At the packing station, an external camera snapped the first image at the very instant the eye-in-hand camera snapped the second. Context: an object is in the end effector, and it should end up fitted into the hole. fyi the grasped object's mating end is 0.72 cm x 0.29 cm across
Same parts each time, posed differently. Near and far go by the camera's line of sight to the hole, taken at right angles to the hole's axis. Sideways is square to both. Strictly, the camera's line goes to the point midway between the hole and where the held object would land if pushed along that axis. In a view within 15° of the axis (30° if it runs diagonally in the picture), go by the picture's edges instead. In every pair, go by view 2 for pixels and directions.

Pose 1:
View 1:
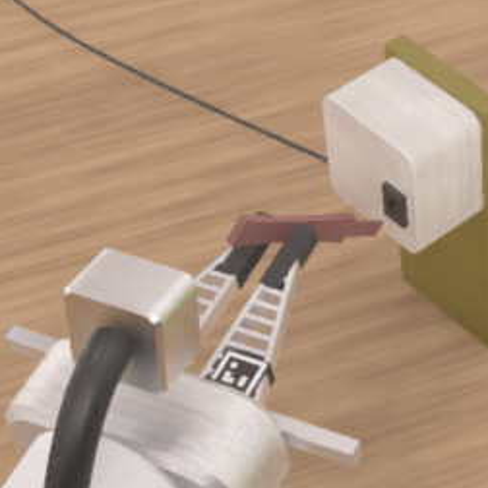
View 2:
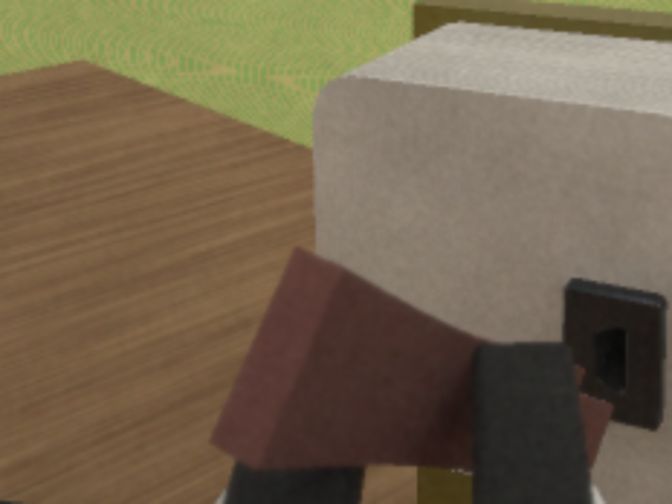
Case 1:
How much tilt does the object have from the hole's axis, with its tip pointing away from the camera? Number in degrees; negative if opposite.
+31
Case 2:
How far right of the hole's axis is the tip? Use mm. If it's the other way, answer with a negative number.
+2.5
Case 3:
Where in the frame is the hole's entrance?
[609, 359]

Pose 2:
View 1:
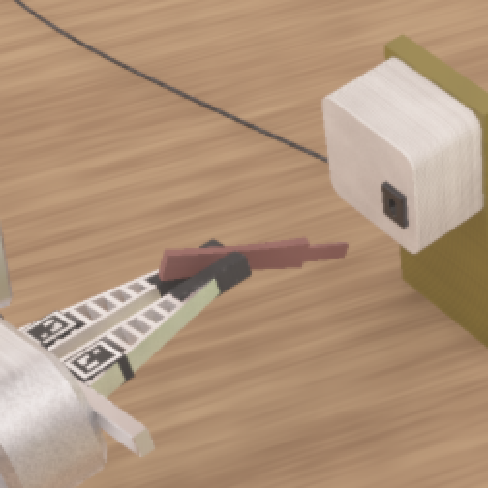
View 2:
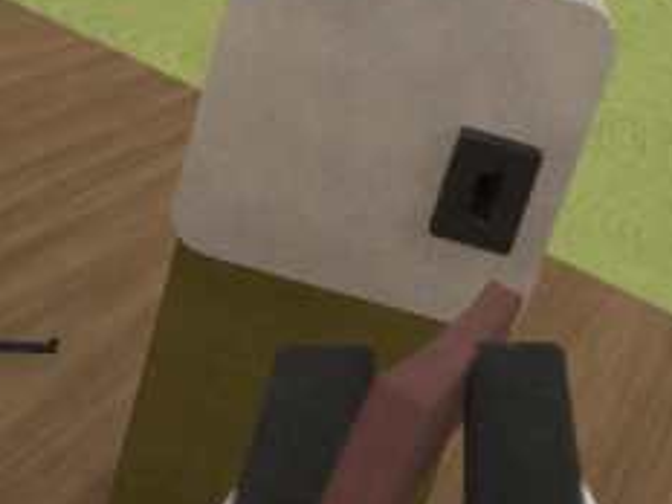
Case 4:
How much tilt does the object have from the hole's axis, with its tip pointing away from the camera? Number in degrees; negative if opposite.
+25
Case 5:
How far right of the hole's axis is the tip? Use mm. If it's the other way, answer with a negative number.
+1.6
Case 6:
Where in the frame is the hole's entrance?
[485, 196]

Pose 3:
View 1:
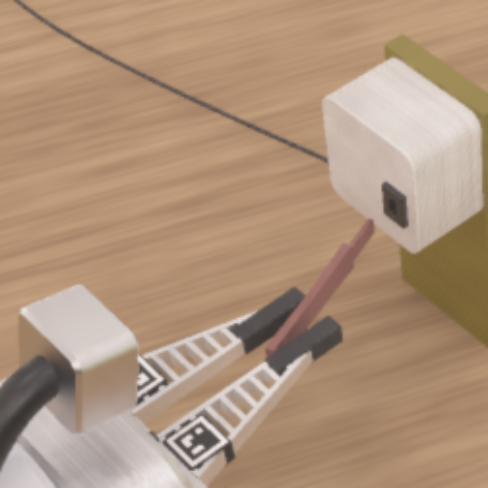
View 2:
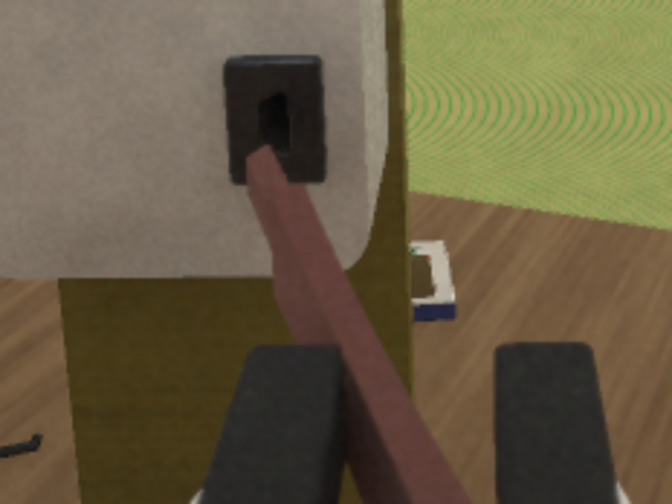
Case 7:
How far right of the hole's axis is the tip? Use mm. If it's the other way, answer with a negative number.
+0.9
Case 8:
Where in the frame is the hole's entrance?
[273, 124]
